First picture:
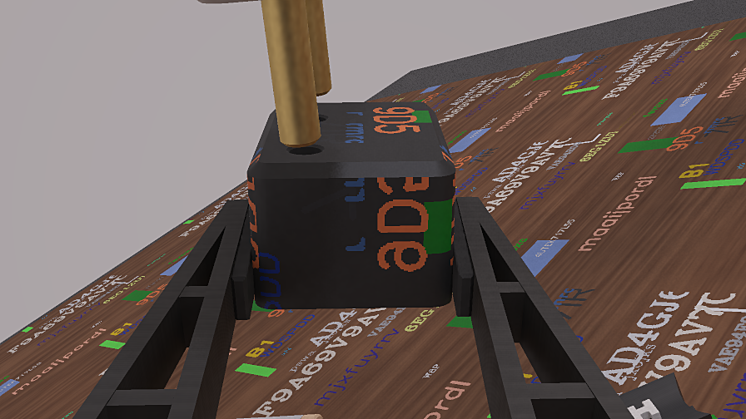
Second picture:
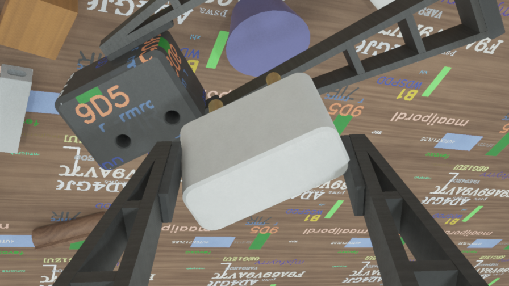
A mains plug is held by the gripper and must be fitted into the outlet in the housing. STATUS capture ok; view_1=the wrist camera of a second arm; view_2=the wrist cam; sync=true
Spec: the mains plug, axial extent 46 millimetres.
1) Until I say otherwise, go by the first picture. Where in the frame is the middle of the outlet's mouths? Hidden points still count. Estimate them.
(308, 132)
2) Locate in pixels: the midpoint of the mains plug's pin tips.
(308, 115)
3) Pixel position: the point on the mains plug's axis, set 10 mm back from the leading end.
(298, 30)
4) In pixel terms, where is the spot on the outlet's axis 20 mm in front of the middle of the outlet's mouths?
(304, 8)
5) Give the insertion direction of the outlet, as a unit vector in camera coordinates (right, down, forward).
[0.01, 0.93, 0.36]
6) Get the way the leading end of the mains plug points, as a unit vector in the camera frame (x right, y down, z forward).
[0.09, 0.91, 0.40]
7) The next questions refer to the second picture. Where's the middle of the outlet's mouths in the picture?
(147, 129)
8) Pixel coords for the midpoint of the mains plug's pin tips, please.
(244, 91)
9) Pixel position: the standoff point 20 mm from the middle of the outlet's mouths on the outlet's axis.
(139, 161)
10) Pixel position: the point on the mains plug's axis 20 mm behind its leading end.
(252, 125)
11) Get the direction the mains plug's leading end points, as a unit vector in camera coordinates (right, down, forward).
[-0.13, -0.53, 0.84]
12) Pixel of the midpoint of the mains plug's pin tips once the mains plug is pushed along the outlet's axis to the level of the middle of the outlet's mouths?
(242, 75)
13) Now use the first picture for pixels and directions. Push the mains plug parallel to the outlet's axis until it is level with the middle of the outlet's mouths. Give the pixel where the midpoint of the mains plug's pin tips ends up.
(312, 213)
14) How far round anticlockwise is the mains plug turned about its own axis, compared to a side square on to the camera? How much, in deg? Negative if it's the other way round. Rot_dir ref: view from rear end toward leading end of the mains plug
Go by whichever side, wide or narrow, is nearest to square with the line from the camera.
-7.0
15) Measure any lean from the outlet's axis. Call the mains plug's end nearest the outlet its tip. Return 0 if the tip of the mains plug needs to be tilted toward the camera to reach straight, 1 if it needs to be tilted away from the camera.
0
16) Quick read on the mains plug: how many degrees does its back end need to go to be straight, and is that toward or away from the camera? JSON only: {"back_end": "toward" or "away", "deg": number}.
{"back_end": "away", "deg": 2.6}
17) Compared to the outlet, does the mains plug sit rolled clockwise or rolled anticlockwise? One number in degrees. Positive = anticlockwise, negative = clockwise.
-2.1
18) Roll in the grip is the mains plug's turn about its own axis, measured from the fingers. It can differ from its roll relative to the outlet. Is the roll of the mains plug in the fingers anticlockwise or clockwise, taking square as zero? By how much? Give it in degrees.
21.8° anticlockwise
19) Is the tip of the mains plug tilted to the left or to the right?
The tip is tilted to the right.
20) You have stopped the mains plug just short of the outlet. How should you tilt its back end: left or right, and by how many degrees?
Right, 4.8°
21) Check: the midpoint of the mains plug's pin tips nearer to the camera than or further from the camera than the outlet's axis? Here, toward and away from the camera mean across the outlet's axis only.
Nearer
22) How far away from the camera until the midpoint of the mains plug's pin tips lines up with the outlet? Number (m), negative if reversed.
0.0369
